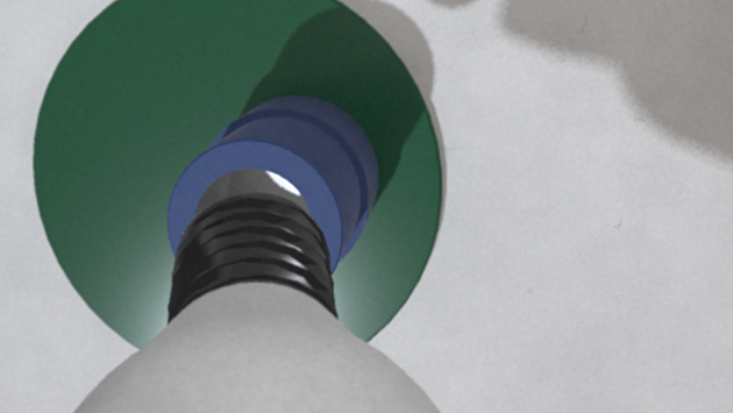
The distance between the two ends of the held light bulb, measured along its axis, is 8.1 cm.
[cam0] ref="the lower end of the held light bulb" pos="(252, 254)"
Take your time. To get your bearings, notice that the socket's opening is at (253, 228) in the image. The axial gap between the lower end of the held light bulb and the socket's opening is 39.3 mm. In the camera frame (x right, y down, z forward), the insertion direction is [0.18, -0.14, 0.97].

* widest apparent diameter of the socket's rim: 123 px
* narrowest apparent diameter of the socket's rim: 114 px
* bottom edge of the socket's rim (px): (253, 287)
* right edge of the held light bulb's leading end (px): (321, 248)
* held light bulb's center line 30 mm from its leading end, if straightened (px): (194, 330)
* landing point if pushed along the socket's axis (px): (300, 192)
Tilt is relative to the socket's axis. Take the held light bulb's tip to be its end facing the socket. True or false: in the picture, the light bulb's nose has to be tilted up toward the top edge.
False
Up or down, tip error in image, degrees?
Up 14°
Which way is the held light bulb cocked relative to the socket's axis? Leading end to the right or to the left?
left
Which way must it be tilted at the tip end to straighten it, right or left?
right
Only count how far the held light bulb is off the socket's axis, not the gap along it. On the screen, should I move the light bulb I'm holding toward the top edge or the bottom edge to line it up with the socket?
bottom
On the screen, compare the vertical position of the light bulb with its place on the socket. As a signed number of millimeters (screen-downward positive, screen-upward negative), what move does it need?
+8.8 mm
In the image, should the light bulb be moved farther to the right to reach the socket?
No
